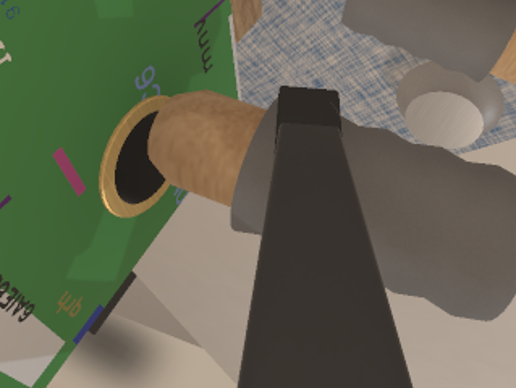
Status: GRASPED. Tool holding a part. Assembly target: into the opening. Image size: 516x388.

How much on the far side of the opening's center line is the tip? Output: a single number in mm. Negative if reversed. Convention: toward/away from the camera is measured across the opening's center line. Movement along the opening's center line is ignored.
-3.7
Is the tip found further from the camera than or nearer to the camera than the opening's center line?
Nearer
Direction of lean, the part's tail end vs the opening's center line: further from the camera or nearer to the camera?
Further
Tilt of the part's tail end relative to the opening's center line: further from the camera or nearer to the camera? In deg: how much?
6° further
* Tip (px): [170, 129]
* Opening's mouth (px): [150, 157]
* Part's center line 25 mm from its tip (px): [247, 157]
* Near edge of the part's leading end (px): [153, 122]
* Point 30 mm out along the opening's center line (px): [238, 189]
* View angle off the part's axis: 65°
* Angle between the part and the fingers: 71°
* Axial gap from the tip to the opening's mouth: 4.9 mm
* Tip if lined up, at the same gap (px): [164, 162]
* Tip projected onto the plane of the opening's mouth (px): [156, 124]
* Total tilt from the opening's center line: 6°
